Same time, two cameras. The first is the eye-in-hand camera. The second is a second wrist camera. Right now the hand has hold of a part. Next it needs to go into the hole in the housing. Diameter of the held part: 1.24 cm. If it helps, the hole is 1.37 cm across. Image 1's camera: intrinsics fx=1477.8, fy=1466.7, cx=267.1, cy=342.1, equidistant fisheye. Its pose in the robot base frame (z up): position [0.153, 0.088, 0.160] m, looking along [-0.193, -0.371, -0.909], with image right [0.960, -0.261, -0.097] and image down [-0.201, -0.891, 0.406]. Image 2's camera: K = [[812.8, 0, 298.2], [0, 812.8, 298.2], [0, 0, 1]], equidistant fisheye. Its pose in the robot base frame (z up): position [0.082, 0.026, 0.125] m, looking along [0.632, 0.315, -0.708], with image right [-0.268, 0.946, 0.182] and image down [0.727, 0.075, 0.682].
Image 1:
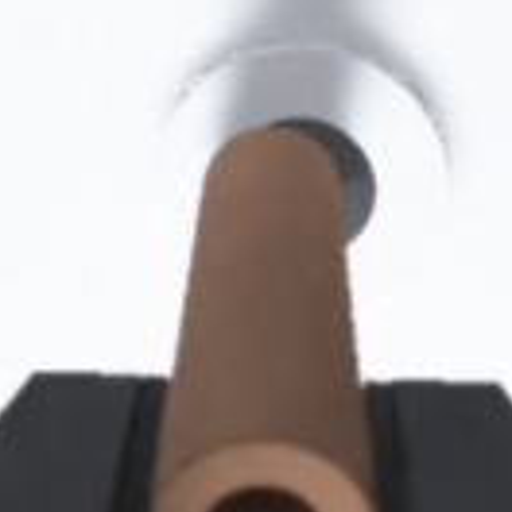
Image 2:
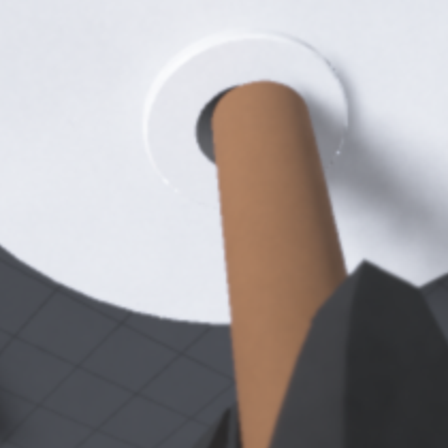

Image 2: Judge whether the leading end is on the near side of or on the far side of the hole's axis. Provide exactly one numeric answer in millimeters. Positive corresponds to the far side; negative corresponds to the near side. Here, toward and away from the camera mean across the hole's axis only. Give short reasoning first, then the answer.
Image 2: leading end at [261, 121], hole at [247, 129]
Image 1: leading end at [270, 192], hole at [301, 190]
Let g be the gap along the axis, d the offset away from image 2's camera, and s the offset to the right in image 2
s ≈ 1.9 mm
In image 2 it looks -0.6 mm out along the axis: 0.54 g + 0.84 d - 0.01 s = -0.6
In image 1 it looks 0.9 mm out along the axis: 0.32 g - 0.77 d - 0.55 s = 0.9
Solving: g = 1.7 mm, d = -1.8 mm
=> -1.8
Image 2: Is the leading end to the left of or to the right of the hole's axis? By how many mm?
Right, 1.9 mm
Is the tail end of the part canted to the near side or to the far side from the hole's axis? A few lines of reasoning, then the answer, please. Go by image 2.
If it were straight, the part would be seen about 32° from end-on
It's seen about 36° from end-on
Its tail end leans 36 - 32 = 4° to the far side, so its leading end points to the near side
=> Far side
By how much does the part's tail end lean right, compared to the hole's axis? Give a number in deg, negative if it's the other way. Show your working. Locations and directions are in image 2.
Leading end at [261, 121]
30 mm back along its center line: [289, 295]
If it were straight, that would be at [305, 278]
The difference has a component of 19.6 px left
At about 10.07 px/mm, that's 19.6 / 10.07 = 1.9 mm
Its tail end leans asin(1.9 / 30) = 4° that way, so its leading end points right
=> -4
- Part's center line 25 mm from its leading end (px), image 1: [267, 302]
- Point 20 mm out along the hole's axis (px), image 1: [281, 270]
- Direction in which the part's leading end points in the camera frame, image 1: [0.01, -0.42, 0.91]
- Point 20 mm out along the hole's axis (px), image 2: [271, 223]
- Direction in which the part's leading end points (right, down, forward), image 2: [-0.13, -0.74, 0.66]
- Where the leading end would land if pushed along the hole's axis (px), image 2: [259, 114]
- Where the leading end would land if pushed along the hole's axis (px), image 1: [272, 186]
